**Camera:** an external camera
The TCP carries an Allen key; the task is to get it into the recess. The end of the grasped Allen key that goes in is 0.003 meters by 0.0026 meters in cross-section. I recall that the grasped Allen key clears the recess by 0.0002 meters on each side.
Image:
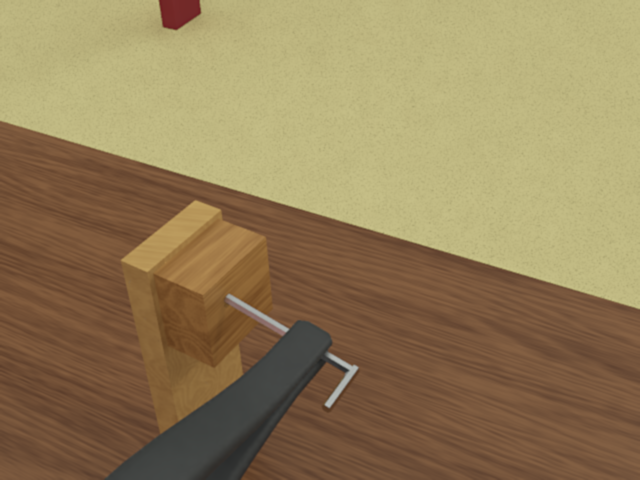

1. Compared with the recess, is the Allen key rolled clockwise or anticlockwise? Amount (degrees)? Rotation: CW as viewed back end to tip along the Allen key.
Hard to tell from this view: probably between 20° clockwise and 25° anticlockwise. I'd look again from closer, or from another side.

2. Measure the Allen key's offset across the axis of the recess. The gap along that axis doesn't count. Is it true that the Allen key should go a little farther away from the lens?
Yes

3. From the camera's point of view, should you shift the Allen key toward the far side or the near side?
The far side

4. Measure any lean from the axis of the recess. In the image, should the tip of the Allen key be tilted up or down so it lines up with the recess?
down

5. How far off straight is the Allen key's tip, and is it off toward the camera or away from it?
13°, toward the camera

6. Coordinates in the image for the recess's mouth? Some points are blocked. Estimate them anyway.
(227, 302)

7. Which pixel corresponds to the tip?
(226, 297)

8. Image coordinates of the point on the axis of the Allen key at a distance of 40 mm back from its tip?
(342, 366)

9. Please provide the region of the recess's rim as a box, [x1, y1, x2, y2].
[224, 297, 231, 307]

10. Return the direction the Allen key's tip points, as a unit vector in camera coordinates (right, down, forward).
[-0.85, -0.47, 0.24]

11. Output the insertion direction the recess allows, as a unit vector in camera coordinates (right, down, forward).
[-0.84, -0.31, 0.44]

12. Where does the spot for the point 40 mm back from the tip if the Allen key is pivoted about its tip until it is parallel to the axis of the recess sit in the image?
(341, 347)

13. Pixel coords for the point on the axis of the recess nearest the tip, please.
(228, 303)

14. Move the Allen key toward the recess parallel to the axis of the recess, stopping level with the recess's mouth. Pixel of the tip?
(225, 297)
